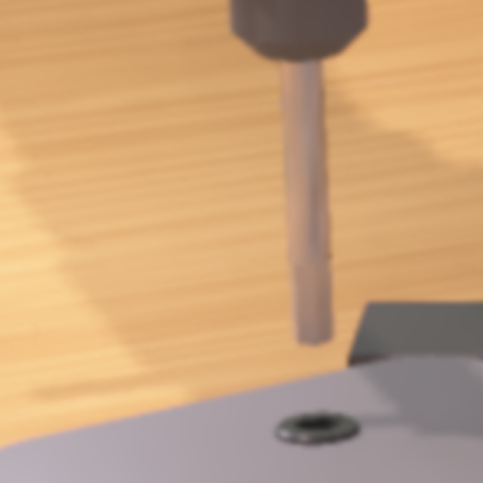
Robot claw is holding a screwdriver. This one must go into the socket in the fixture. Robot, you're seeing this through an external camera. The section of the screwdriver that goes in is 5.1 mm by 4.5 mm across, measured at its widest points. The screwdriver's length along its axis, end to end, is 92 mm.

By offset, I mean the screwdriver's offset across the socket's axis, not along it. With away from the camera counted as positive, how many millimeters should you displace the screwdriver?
-3.3 mm
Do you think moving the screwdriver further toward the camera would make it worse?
No
